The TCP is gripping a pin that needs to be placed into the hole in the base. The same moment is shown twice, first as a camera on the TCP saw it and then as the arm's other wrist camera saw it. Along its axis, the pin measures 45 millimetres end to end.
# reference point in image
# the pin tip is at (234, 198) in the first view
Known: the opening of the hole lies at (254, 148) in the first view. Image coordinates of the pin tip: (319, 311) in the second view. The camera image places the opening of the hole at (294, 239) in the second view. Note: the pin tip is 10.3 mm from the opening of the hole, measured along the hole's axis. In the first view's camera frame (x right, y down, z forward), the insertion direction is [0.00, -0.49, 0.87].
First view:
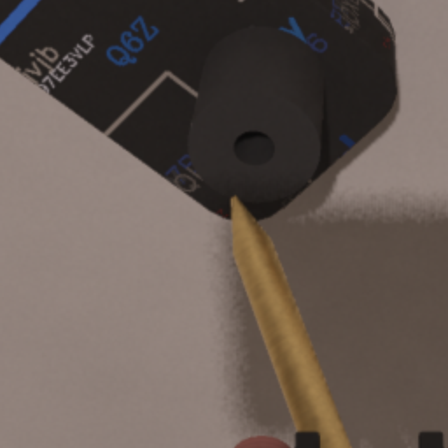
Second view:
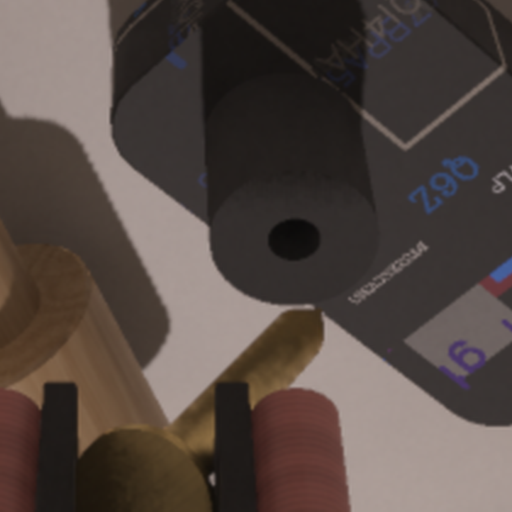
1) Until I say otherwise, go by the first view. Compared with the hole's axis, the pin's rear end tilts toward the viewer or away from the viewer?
Away
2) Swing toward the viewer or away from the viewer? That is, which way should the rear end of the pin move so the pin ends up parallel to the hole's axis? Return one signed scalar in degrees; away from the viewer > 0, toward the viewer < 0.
-20
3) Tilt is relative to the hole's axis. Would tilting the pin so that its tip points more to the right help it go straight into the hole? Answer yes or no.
yes
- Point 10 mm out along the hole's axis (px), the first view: (247, 196)
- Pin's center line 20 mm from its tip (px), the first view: (290, 348)
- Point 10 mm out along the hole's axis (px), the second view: (302, 310)
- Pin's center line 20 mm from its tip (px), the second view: (252, 383)
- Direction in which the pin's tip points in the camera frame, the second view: [0.36, -0.06, 0.93]
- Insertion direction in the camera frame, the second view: [0.00, -0.45, 0.89]
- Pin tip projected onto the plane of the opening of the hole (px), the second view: (310, 239)
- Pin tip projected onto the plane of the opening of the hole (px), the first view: (241, 148)
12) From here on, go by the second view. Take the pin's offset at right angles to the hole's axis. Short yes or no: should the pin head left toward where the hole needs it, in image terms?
Yes
